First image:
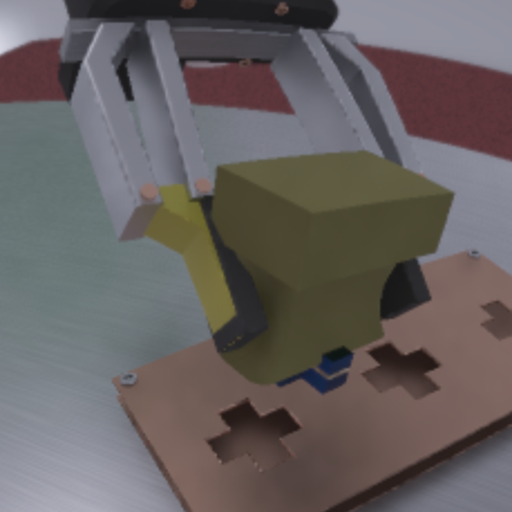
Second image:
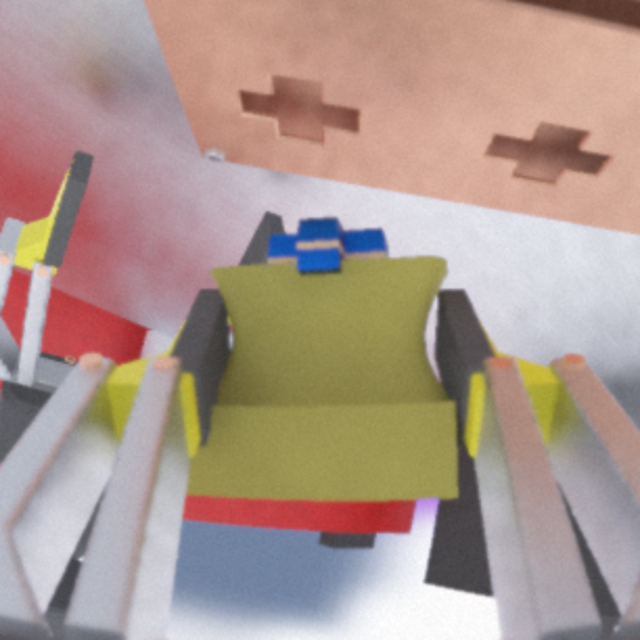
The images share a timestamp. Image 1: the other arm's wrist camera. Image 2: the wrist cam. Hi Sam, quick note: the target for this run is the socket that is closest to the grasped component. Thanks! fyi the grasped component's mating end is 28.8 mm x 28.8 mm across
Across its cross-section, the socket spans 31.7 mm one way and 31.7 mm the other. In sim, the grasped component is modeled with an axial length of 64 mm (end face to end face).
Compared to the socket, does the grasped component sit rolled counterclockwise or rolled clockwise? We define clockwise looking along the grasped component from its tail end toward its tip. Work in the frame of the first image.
counterclockwise

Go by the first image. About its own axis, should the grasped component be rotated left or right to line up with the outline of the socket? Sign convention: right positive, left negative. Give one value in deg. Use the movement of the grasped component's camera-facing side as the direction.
-10

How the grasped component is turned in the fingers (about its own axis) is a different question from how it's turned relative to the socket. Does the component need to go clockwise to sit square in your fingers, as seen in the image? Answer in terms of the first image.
Yes

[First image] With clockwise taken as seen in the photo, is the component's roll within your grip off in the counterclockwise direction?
Yes

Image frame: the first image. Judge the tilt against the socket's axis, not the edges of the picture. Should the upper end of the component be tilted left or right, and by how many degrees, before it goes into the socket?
Left, 9 degrees

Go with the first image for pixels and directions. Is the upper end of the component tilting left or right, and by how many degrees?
Right, 9 degrees

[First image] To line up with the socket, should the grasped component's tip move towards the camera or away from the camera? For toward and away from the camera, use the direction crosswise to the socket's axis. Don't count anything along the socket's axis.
towards

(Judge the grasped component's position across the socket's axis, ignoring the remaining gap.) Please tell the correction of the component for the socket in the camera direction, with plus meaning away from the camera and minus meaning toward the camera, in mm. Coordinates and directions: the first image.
-1.7 mm

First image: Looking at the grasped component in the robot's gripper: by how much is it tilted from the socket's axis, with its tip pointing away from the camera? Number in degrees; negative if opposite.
-6

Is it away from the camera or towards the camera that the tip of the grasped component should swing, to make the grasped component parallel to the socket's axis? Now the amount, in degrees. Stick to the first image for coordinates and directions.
away, 6 degrees

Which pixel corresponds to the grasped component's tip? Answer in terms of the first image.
(301, 366)

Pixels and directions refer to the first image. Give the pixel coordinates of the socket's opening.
(254, 432)

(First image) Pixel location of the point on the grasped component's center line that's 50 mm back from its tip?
(334, 221)

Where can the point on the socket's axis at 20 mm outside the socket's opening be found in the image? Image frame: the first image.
(252, 392)

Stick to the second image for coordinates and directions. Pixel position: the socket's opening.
(297, 112)

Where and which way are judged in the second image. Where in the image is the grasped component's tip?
(329, 237)

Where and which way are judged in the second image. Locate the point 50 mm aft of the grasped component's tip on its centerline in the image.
(329, 439)

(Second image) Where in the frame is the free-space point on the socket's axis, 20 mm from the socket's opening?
(280, 180)

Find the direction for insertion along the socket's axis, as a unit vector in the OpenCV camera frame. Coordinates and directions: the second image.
[0.19, -0.89, 0.41]

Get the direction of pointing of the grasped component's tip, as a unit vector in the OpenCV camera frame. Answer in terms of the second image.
[0.00, -0.91, 0.42]

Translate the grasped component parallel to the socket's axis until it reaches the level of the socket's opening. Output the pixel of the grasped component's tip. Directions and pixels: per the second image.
(350, 134)

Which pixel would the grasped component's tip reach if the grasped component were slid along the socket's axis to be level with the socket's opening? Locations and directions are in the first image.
(299, 429)
